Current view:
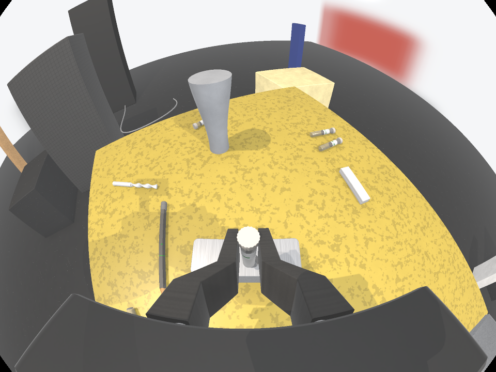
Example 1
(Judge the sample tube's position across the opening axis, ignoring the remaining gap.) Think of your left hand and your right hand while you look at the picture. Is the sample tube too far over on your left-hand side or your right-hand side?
It's too far over on the left-hand side.
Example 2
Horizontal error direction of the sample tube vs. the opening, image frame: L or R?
L
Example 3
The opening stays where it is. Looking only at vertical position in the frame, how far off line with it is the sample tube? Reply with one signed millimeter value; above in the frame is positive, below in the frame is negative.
-5.1 mm
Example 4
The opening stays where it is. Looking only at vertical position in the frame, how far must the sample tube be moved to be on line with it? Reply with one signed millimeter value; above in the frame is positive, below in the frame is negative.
+5.1 mm
